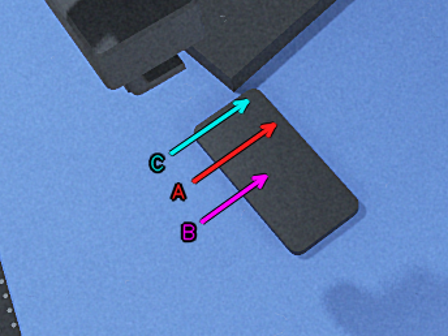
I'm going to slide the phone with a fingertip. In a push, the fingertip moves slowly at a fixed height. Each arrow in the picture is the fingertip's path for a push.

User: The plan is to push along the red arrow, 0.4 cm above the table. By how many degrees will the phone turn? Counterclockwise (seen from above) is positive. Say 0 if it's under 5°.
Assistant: -43

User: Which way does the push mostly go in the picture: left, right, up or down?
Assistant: right

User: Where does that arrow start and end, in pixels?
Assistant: From (194, 181) to (273, 125)
